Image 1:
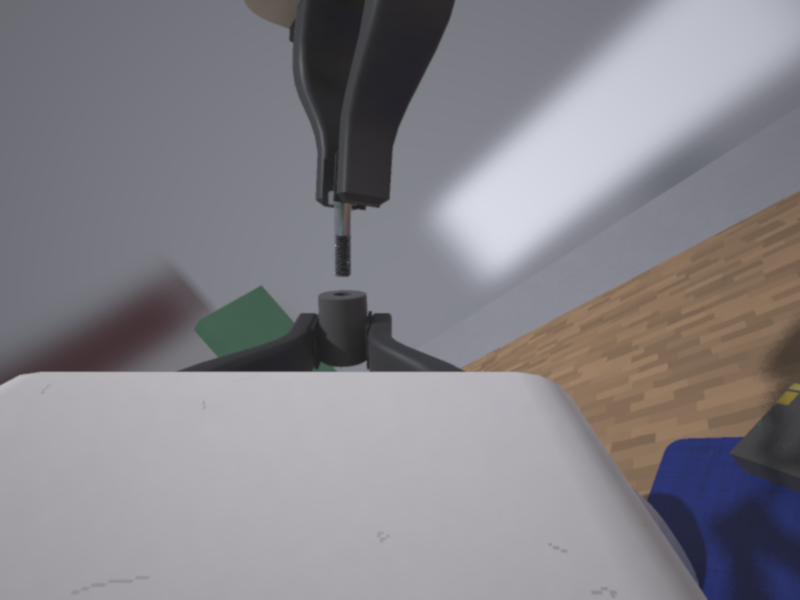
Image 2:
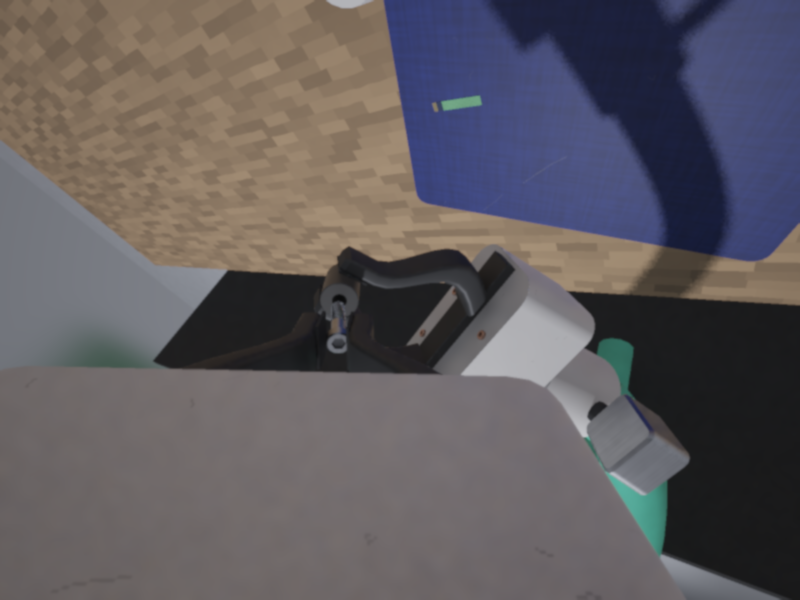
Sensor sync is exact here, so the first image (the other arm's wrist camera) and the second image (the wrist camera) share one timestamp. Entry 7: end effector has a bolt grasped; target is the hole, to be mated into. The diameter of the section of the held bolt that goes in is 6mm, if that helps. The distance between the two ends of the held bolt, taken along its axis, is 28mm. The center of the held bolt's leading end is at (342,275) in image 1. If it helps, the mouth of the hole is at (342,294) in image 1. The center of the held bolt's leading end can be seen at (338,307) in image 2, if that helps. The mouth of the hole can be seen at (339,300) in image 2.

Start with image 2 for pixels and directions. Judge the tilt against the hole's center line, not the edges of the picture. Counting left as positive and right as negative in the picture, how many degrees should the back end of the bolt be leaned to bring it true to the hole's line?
5°
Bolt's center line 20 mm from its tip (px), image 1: (342,216)
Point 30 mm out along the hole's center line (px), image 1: (339,206)
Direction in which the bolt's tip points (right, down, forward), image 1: [-0.04, 0.96, 0.28]
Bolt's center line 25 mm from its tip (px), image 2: (338,339)
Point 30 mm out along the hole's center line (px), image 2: (333,337)
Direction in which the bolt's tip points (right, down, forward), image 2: [-0.15, -0.47, 0.87]
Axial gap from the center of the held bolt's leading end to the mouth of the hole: 7 mm
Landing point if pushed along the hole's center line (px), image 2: (339,300)
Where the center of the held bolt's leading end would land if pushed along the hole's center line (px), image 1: (343,294)
